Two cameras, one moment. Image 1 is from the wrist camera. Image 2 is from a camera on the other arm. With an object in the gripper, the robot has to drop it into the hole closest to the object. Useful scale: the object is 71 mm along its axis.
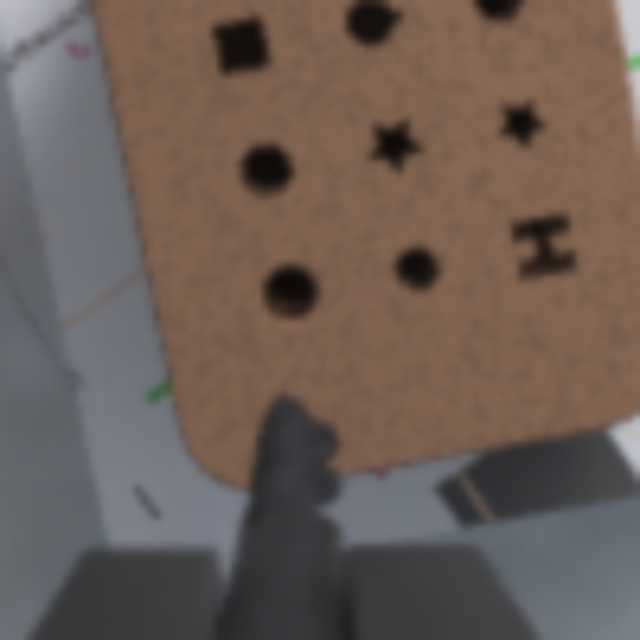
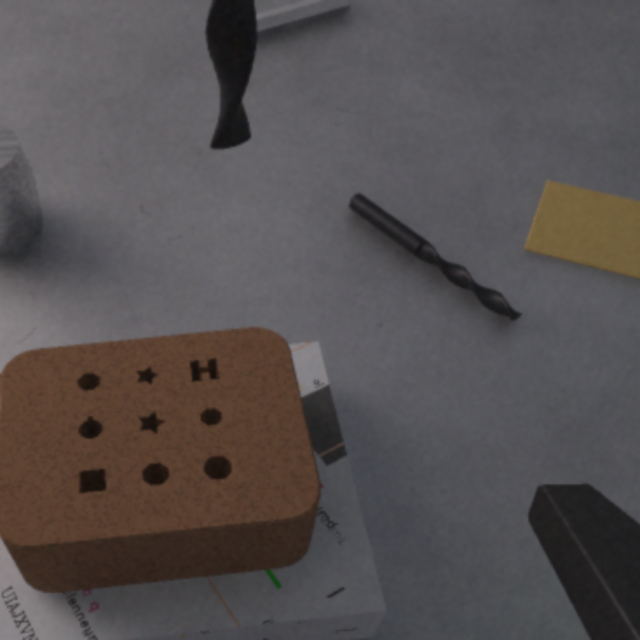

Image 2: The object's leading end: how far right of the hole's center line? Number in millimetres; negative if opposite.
2.2

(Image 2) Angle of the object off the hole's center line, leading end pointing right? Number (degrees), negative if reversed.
0
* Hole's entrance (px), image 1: (290, 293)
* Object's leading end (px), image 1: (299, 430)
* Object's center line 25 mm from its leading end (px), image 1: (293, 504)
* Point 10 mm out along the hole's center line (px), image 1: (290, 303)
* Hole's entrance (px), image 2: (218, 467)
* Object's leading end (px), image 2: (230, 141)
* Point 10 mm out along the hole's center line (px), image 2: (217, 439)
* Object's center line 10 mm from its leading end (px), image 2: (231, 57)
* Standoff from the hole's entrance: 71.5 mm
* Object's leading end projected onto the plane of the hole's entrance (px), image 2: (228, 464)
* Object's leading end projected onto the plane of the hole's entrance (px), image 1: (299, 313)

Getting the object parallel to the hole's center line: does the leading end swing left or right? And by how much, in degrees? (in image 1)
1° left
